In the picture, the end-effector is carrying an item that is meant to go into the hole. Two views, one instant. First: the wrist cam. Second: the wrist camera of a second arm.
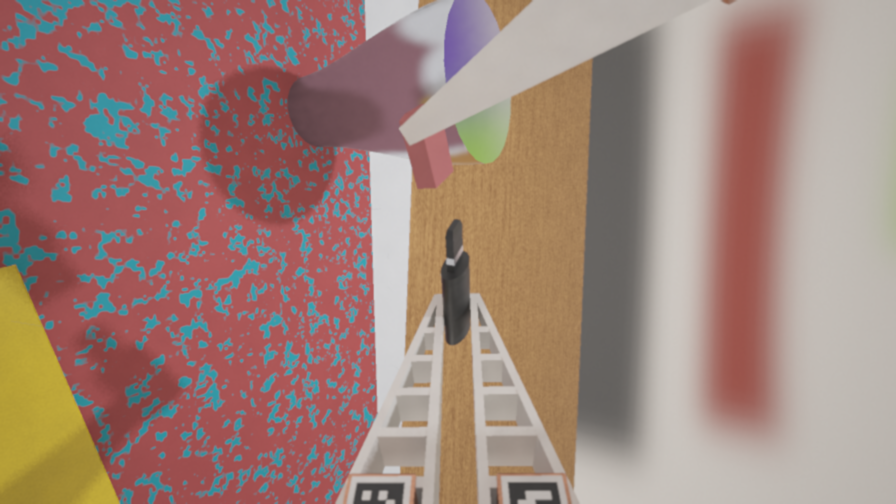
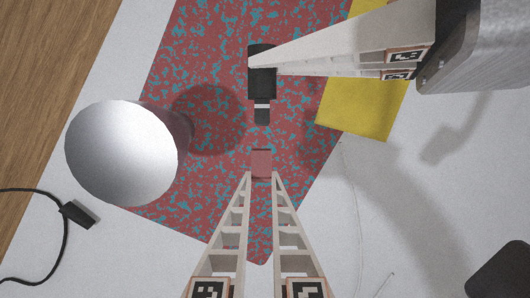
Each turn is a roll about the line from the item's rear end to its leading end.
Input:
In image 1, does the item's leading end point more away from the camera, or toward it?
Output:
Toward

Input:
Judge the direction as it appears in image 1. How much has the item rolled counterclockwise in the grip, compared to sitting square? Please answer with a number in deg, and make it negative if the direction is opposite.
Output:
-19.1

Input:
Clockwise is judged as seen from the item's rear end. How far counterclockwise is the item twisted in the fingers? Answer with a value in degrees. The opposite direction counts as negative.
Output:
19.1

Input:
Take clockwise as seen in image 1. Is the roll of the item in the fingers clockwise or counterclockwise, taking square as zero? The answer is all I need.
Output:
Clockwise
